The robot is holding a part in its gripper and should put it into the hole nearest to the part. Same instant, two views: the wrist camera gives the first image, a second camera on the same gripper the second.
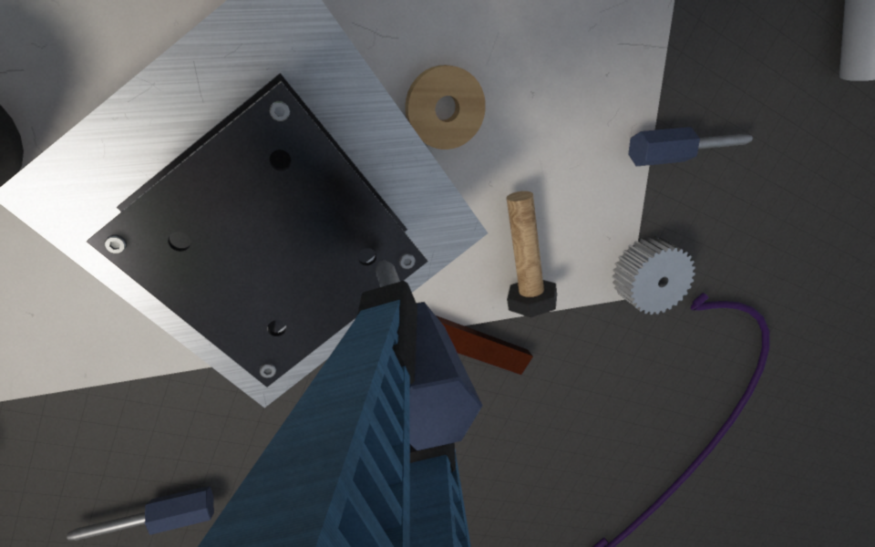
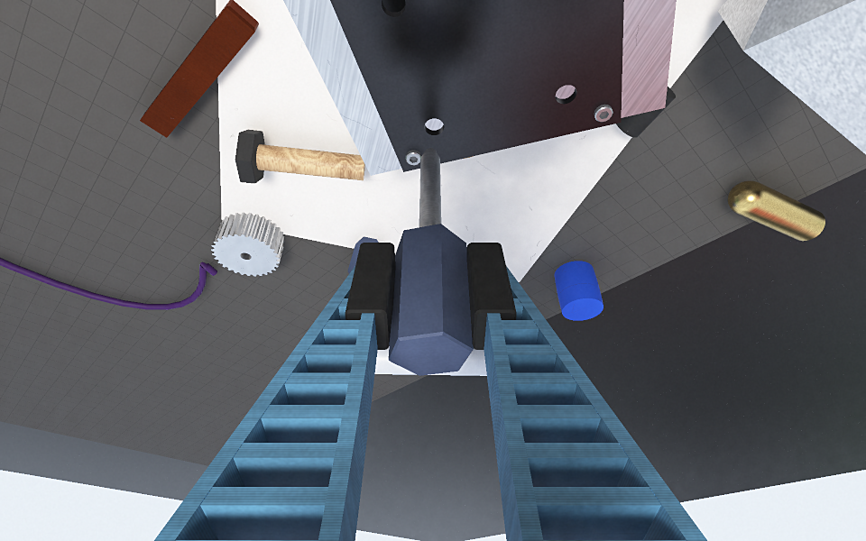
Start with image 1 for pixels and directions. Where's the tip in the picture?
(383, 265)
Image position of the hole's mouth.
(367, 257)
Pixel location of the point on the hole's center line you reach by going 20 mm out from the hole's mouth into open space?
(377, 282)
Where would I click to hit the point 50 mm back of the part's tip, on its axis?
(414, 352)
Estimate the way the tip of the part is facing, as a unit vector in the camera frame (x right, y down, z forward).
[-0.24, -0.42, 0.88]
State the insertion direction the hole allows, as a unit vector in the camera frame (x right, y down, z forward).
[-0.27, -0.40, 0.88]
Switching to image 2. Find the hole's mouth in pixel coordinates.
(434, 127)
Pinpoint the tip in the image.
(430, 153)
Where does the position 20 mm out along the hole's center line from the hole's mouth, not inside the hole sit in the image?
(434, 167)
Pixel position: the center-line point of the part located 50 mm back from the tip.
(430, 274)
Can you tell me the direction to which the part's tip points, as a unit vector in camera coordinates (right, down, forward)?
[0.00, -0.76, 0.65]
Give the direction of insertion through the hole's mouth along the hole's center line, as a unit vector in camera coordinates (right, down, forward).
[0.00, -0.78, 0.63]
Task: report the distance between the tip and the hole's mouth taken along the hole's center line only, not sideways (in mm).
8.4 mm
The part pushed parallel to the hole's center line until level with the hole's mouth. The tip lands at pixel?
(430, 136)
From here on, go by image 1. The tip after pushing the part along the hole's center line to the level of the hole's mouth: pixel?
(379, 255)
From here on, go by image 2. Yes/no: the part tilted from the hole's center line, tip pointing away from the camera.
Yes
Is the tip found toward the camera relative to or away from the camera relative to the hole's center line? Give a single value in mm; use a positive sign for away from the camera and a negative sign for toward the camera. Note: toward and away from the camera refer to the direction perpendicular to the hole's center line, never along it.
3.7
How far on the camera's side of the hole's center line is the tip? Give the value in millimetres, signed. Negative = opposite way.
-3.7
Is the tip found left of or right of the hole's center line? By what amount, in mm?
Left, 1.3 mm
